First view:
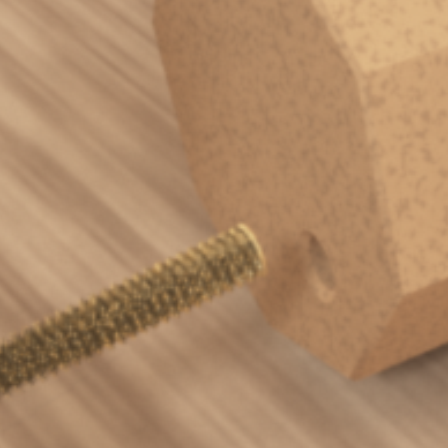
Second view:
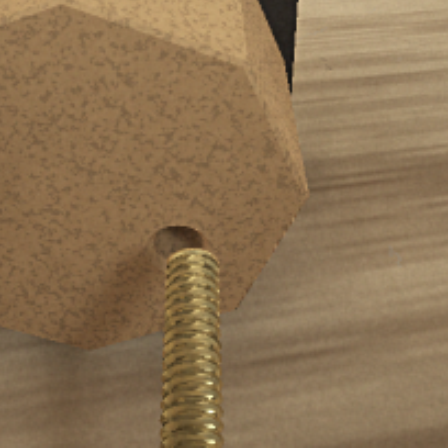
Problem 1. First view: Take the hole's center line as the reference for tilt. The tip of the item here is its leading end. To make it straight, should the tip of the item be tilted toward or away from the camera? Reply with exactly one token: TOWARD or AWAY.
AWAY

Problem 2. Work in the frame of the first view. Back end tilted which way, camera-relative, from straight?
Away from the camera.

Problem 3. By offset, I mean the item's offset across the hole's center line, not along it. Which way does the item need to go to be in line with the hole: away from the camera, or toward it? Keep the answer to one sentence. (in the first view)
It needs to go away from the camera.

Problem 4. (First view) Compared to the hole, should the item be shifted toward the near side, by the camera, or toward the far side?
Toward the far side, 8.7 mm.

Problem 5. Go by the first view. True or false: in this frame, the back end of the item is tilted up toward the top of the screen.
False

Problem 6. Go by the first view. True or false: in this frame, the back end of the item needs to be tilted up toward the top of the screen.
True

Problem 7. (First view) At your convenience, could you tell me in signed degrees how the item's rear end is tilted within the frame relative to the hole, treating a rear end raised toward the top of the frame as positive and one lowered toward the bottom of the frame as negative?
-5°

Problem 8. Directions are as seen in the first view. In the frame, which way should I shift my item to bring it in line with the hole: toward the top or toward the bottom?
bottom
